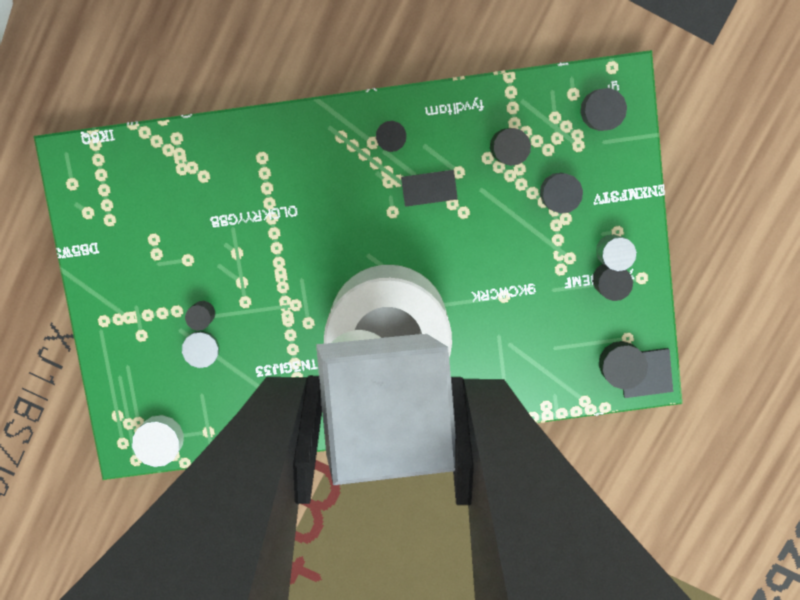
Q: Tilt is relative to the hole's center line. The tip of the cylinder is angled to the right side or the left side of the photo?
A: It is angled to the left side.
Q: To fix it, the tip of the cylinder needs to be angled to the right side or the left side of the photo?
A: It needs to be angled to the right side.
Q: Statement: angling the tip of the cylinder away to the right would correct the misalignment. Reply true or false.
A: true
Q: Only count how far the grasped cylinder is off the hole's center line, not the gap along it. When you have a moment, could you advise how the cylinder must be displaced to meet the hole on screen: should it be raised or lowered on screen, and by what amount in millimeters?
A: Raised, 1.6 mm
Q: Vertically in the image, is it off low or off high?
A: Low
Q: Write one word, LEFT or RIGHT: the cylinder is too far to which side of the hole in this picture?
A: LEFT
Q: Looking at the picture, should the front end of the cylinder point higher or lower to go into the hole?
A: higher
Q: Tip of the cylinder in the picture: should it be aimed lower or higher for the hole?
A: higher
